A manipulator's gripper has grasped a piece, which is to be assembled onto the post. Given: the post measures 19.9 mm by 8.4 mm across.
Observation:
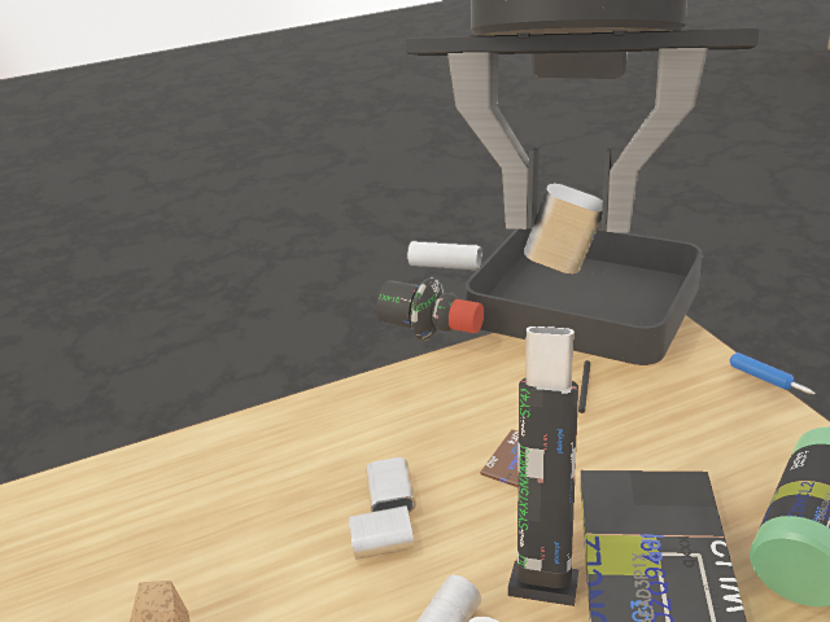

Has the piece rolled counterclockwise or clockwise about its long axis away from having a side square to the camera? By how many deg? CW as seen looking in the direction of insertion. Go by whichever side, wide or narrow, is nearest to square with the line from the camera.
counterclockwise, 1°
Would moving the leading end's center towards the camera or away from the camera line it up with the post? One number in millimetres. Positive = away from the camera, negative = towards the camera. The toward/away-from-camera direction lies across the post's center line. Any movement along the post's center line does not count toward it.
-4.1
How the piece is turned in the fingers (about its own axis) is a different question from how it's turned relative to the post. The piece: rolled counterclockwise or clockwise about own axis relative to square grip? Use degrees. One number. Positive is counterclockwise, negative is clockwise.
-2
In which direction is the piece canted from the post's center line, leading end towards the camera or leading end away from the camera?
away
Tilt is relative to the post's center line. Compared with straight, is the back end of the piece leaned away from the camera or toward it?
Toward the camera
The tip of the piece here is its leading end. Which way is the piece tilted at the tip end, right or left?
Left
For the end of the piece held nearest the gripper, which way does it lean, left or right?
right
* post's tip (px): (549, 330)
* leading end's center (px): (551, 259)
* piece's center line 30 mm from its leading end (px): (576, 198)
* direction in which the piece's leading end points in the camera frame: [-0.23, 0.77, 0.60]
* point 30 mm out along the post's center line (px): (551, 262)
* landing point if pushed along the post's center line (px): (549, 327)
